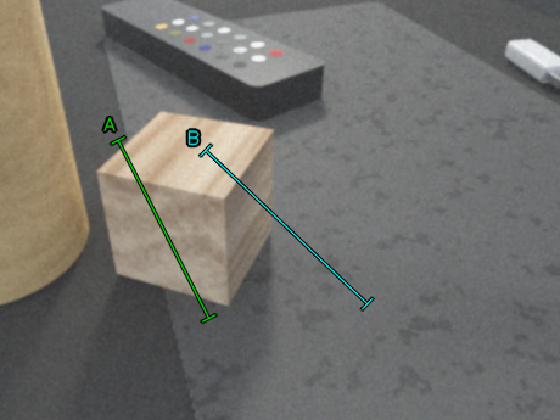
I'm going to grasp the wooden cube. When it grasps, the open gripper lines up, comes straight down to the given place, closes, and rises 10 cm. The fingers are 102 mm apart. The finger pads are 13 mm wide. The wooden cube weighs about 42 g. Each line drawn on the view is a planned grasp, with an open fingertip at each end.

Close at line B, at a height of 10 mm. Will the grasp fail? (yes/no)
yes
